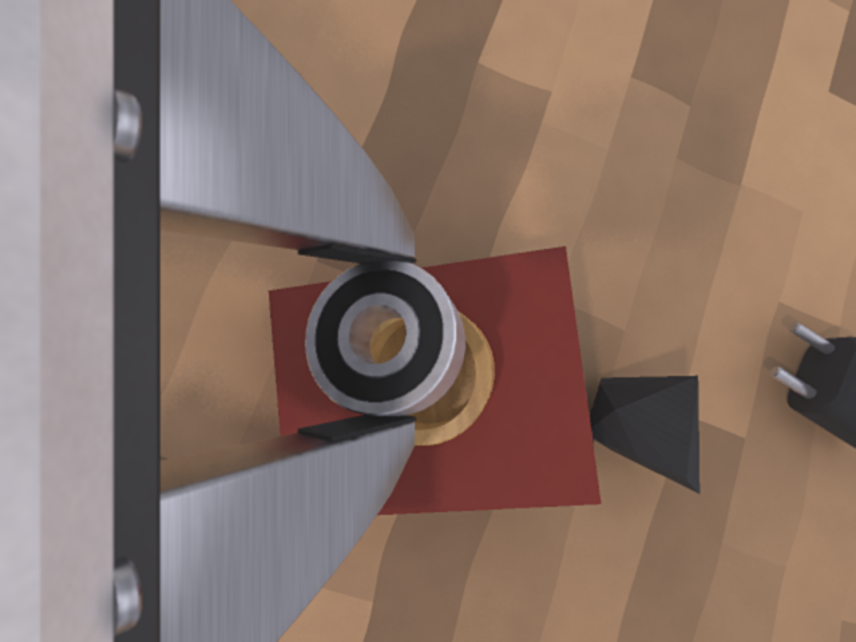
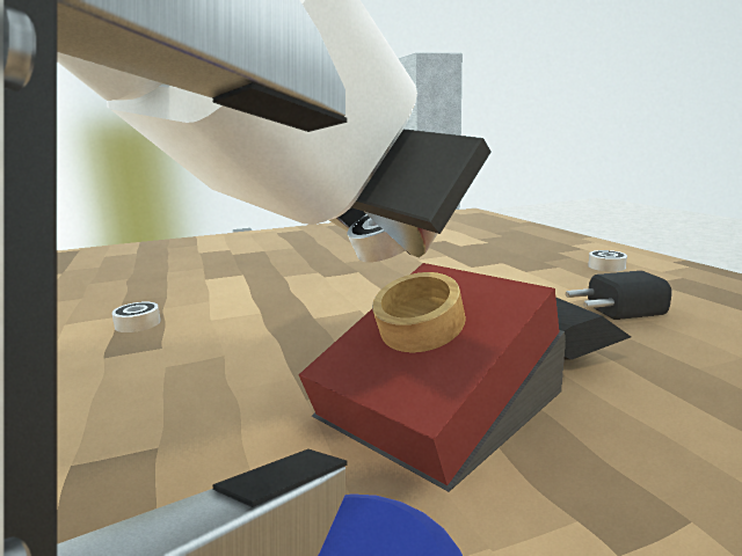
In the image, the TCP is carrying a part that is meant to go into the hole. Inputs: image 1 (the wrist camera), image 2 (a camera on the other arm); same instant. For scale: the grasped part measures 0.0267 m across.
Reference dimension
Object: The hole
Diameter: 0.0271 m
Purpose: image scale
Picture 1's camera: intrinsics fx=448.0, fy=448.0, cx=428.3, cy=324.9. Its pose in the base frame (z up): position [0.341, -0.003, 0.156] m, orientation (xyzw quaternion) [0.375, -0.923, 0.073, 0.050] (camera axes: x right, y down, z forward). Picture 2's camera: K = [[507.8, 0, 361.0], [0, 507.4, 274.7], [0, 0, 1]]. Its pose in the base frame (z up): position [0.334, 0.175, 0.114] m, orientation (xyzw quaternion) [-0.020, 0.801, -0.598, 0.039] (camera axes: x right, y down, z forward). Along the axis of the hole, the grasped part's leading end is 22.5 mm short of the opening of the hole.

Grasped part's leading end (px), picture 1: (395, 344)
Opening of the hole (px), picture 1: (418, 372)
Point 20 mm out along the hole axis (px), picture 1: (397, 376)
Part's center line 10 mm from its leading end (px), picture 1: (377, 334)
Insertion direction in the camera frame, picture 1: [0.19, 0.06, 0.98]
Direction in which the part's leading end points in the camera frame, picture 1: [0.23, 0.21, 0.95]
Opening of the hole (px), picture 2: (414, 296)
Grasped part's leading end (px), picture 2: (390, 243)
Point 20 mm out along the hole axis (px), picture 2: (403, 252)
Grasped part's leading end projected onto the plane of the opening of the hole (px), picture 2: (403, 291)
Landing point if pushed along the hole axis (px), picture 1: (419, 346)
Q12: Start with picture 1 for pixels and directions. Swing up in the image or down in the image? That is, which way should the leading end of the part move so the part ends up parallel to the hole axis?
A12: Up
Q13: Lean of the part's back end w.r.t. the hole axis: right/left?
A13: Left
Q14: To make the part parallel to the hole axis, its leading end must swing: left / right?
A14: Left
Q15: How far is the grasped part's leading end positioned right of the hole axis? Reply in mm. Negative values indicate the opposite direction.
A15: 0
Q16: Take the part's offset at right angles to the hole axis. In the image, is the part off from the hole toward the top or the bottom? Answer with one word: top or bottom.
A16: top
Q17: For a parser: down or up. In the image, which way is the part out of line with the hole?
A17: up
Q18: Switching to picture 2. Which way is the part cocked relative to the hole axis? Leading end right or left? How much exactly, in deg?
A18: Right, 7°
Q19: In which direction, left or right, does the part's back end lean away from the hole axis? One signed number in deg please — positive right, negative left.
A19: -7
